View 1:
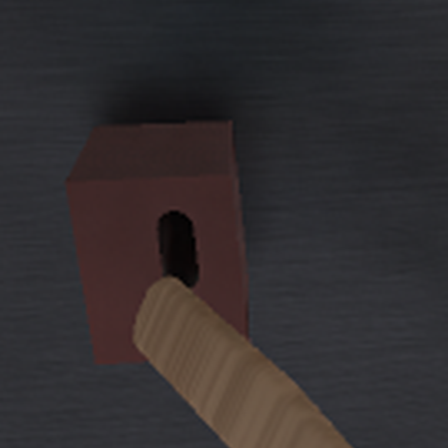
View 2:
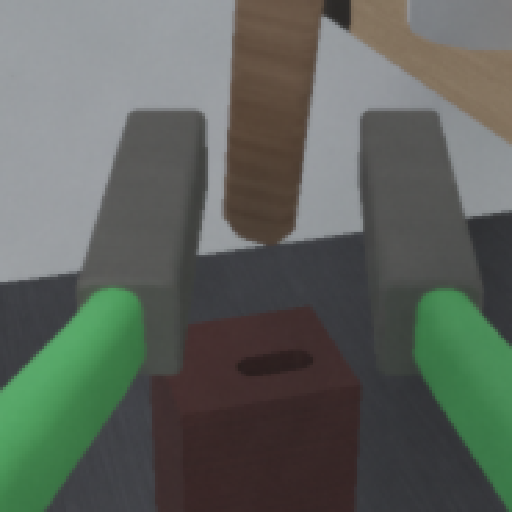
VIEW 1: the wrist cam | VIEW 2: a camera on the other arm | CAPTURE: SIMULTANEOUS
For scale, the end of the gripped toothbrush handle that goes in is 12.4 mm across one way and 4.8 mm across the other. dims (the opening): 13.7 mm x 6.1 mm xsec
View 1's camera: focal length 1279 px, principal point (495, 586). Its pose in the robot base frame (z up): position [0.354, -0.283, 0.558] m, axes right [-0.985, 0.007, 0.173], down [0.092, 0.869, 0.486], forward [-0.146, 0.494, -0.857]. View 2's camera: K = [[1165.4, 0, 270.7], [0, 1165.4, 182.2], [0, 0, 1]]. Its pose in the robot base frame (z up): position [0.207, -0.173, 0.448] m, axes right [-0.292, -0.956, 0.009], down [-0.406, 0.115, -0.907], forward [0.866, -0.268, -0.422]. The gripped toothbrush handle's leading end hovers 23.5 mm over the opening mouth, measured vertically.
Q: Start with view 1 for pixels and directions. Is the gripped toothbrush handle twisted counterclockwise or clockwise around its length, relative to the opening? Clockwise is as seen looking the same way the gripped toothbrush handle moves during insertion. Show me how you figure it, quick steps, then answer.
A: Across its leading end, its midline runs from (141, 328) to (160, 285)
Matched to the opening, that would run from (153, 329) to (147, 283)
So it's rolled about 31° clockwise
=> Clockwise

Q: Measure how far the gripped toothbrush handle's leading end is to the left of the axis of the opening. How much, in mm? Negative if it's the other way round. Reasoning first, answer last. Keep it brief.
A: Leading end at (150, 307), opening at (178, 251)
Gap along the axis ≈ 23.5 mm
Pushed straight in, it lands at (158, 265)
Its miss has a component of 16.9 px left
Scale that way ≈ 6.11 px/mm
Offset = 16.9 / 6.11 = 2.8 mm
=> 2.8

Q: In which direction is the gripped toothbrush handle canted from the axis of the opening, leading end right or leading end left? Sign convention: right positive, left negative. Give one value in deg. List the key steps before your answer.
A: Leading end at (150, 307)
50 mm back along its center line: (272, 426)
If it were straight, that would be at (126, 430)
The difference has a component of 143.7 px right
At about 8.27 px/mm, that's 143.7 / 8.27 = 17.4 mm
Its back end leans asin(17.4 / 50) = 20° that way, so its leading end points left
=> -20

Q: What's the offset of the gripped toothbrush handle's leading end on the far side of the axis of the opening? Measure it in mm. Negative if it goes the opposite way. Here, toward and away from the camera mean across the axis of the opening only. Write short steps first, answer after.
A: View 1: leading end at (150, 307), opening at (178, 251)
View 2: leading end at (257, 236), opening at (274, 363)
Let g be the gap along the axis, d the offset away from view 1's camera, and s the offset to the right in view 1
s ≈ -2.8 mm
In view 1 it looks 9.1 mm out along the axis: 0.26 g + 0.97 d + 0.02 s = 9.1
In view 2 it looks 21.1 mm out along the axis: 0.83 g - 0.01 d - 0.56 s = 21.1
Solving: g = 23.6 mm, d = 3.1 mm
=> 3.1
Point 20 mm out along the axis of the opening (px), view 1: (173, 285)
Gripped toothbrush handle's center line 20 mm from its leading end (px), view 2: (265, 150)
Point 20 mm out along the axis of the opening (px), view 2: (276, 262)
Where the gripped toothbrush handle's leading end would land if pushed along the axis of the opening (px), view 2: (257, 354)
